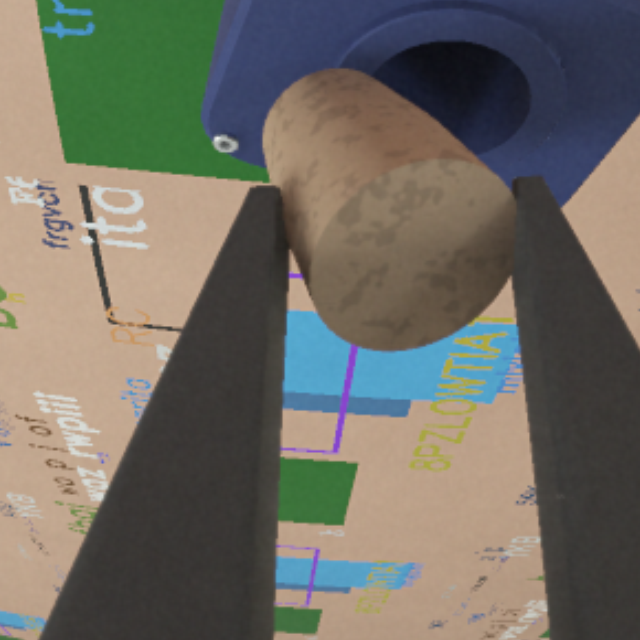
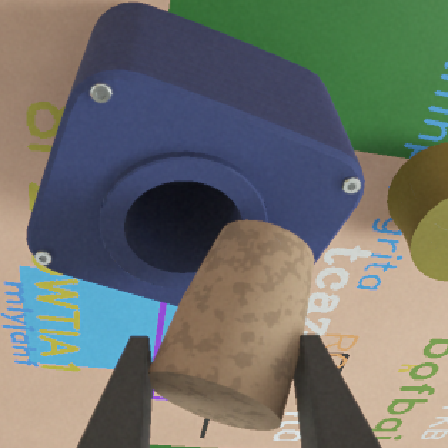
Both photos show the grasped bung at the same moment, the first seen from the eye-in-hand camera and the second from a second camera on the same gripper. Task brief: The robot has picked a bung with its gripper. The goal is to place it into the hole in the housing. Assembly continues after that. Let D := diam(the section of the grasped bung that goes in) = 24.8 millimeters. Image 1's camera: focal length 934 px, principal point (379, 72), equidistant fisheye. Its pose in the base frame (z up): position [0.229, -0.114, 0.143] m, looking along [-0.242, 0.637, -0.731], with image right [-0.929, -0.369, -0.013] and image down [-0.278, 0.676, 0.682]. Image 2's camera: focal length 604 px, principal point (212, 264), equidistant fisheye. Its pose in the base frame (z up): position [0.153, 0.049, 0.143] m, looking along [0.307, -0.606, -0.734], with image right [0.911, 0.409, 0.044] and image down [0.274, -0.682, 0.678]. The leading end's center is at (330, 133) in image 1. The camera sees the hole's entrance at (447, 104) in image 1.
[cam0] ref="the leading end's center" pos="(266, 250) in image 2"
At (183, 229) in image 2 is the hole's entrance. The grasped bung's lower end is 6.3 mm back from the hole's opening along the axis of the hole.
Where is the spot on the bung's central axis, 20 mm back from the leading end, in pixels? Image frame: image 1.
(377, 201)
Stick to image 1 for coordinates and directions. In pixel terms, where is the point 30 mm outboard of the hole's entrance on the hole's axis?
(455, 269)
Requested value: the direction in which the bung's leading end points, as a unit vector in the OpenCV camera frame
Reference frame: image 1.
[-0.34, -0.37, 0.86]
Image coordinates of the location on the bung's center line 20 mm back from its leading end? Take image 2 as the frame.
(236, 335)
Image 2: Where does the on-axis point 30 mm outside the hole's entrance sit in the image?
(185, 338)
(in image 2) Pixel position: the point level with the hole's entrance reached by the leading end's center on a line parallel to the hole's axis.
(263, 230)
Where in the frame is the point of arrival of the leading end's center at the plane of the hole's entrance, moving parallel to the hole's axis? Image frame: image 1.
(333, 102)
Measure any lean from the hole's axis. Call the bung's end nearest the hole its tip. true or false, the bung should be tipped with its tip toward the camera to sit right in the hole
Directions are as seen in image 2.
false
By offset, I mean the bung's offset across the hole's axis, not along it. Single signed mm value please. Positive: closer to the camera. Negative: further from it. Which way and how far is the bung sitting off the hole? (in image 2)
-2
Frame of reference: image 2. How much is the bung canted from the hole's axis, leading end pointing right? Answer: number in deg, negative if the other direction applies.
23
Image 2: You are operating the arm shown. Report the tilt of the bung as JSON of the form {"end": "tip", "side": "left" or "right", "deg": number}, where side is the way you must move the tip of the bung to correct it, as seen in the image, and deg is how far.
{"end": "tip", "side": "left", "deg": 23}
